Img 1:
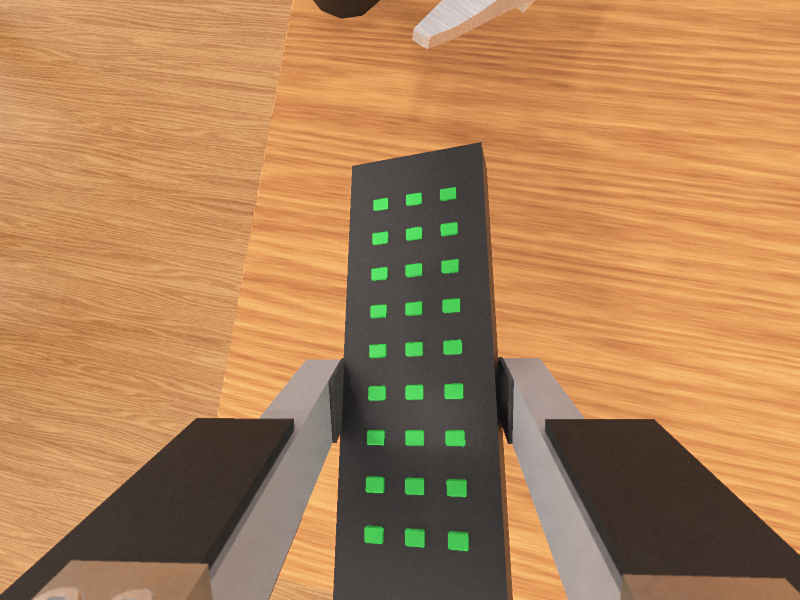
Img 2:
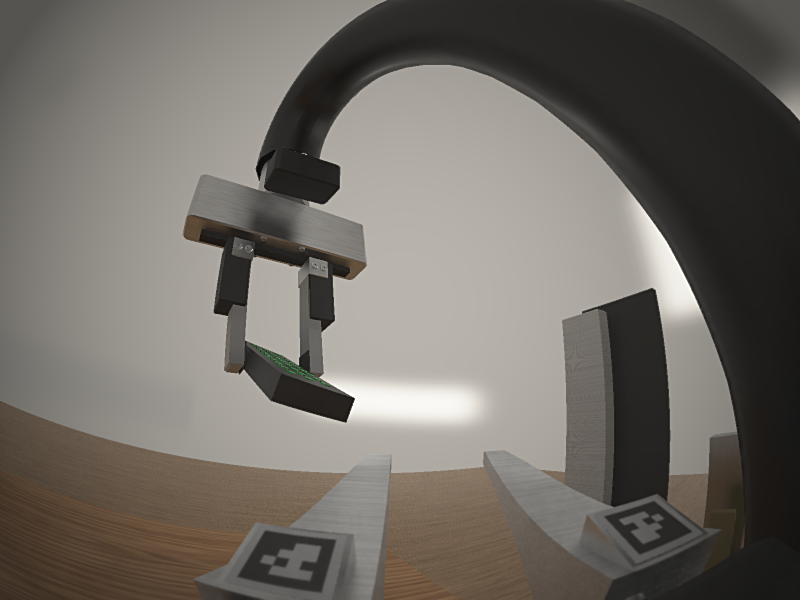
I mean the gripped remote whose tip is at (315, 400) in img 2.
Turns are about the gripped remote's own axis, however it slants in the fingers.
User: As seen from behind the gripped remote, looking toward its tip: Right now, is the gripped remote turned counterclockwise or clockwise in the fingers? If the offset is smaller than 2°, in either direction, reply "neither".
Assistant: Counterclockwise
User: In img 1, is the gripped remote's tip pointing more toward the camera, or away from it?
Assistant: Away
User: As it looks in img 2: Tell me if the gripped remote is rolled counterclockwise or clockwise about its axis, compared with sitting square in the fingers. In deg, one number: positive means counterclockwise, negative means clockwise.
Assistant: -13
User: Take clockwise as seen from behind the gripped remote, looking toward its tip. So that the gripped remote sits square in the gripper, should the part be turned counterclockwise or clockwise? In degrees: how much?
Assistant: Clockwise, 13°
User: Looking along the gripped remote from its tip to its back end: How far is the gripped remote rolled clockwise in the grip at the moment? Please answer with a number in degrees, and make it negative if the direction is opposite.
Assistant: 13
